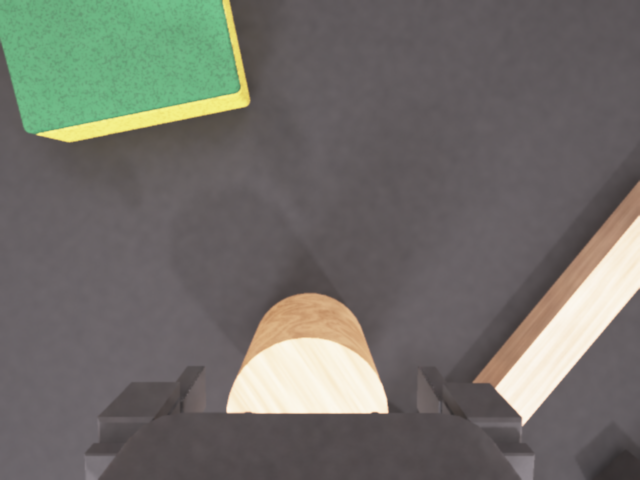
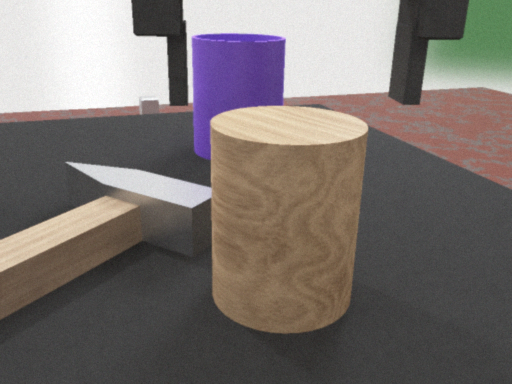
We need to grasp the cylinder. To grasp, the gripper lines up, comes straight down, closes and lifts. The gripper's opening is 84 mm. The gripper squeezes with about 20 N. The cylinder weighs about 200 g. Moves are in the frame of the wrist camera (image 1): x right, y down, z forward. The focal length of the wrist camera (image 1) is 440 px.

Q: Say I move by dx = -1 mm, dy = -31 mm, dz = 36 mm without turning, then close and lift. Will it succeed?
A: No.

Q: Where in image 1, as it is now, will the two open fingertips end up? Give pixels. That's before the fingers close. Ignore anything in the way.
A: (222, 295) and (397, 296)

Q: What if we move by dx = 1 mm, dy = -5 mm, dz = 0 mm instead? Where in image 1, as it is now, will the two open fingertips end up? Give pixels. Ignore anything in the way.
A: (207, 374) and (418, 375)

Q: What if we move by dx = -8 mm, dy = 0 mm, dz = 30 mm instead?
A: (204, 364) and (385, 365)
